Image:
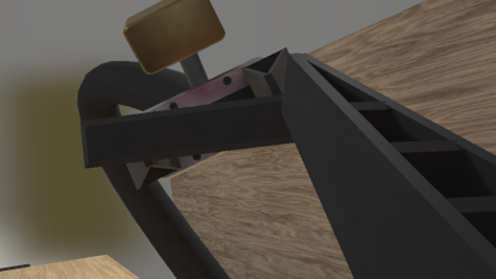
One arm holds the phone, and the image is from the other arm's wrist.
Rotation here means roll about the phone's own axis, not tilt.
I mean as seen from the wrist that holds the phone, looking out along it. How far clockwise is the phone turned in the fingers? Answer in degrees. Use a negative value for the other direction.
-18
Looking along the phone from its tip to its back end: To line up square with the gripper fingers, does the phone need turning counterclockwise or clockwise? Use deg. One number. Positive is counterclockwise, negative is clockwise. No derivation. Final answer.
18
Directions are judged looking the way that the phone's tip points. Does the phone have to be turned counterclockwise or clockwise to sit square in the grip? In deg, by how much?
18° clockwise
